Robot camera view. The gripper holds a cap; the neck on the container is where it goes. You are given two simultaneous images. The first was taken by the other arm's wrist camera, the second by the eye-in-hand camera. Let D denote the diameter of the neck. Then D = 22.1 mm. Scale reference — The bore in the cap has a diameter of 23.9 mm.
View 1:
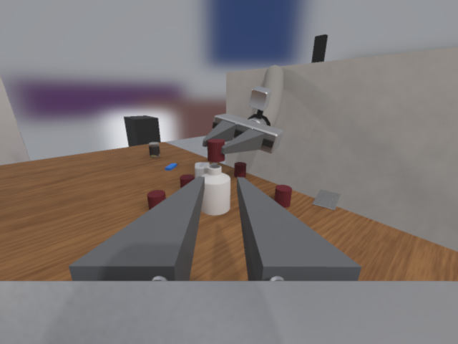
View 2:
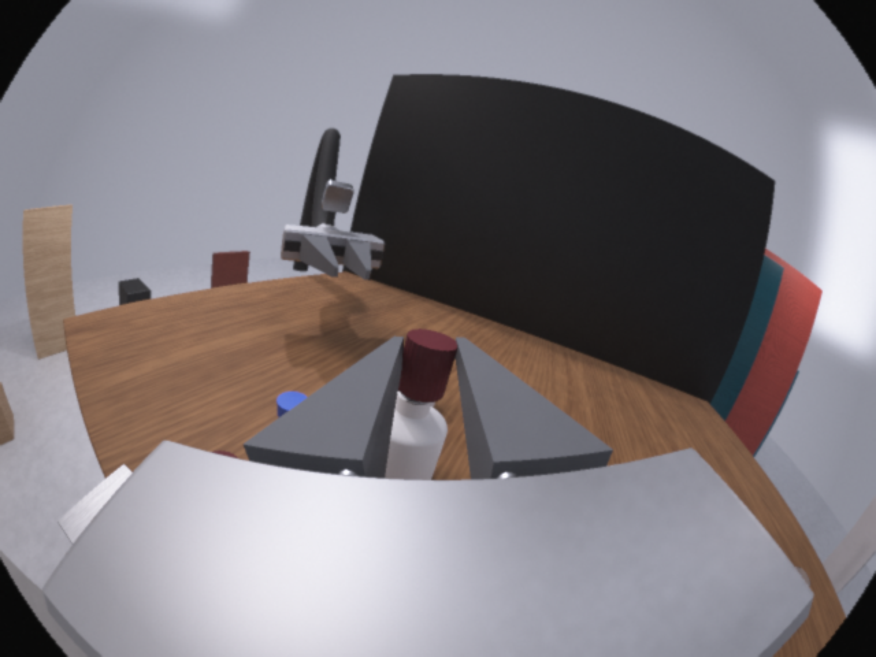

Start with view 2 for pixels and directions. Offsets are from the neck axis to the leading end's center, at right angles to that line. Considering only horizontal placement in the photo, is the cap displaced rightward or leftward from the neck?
It's displaced rightward.
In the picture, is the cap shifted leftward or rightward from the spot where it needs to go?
It's shifted rightward.
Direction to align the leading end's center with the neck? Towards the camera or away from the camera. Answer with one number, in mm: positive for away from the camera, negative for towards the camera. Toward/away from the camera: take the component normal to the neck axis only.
8.2
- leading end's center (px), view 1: (216, 159)
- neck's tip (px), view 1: (214, 166)
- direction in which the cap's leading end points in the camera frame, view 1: [-0.01, 0.94, 0.35]
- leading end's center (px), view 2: (420, 388)
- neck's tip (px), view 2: (415, 394)
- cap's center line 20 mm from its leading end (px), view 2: (428, 358)
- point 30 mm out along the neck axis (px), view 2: (426, 350)
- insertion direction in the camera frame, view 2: [-0.25, 0.92, 0.31]
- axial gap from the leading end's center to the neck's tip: 9.3 mm
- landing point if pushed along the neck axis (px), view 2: (416, 402)
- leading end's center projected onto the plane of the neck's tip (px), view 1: (216, 165)
